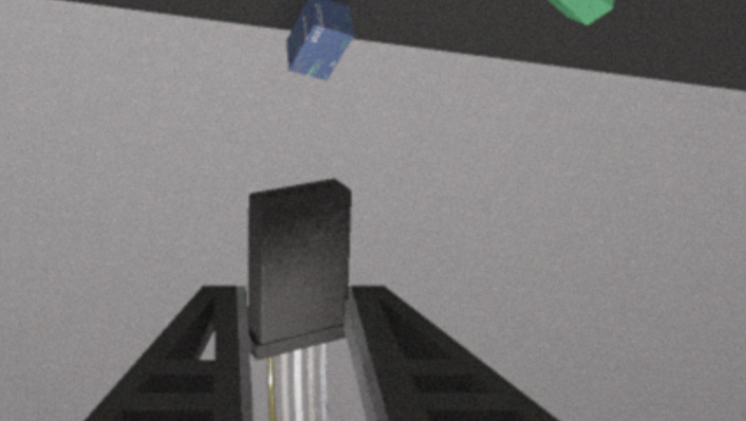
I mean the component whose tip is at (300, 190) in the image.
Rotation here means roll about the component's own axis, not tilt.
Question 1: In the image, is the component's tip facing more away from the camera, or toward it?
toward

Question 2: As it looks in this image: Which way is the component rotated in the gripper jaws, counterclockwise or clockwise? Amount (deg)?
23.3° counterclockwise
